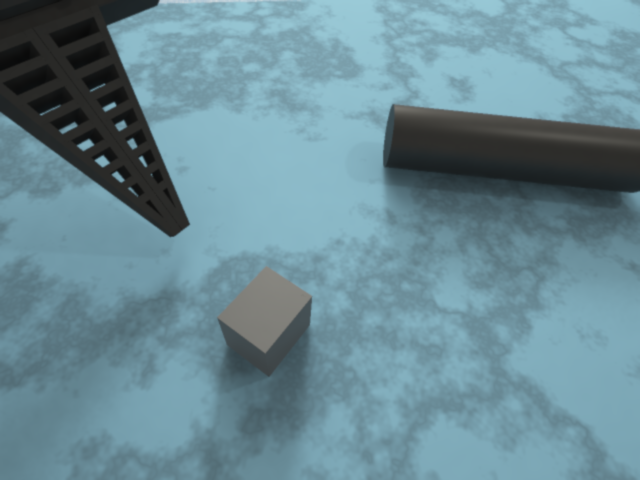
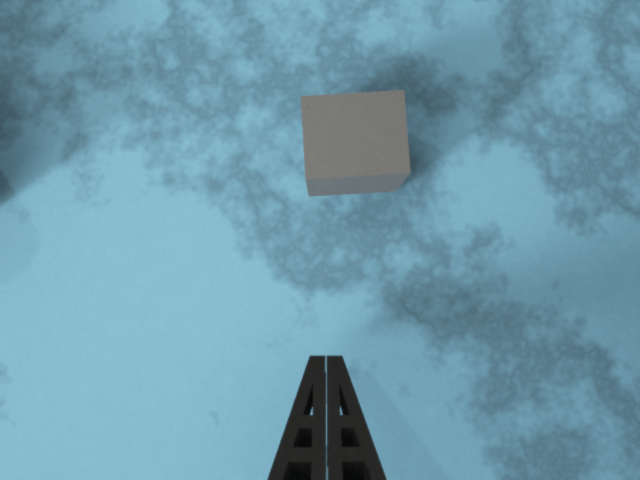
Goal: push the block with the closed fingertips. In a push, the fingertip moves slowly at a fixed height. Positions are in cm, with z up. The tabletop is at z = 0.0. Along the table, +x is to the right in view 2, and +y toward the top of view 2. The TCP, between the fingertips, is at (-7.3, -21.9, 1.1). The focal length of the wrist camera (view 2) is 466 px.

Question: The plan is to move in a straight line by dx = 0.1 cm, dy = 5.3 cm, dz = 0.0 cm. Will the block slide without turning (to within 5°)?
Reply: No.
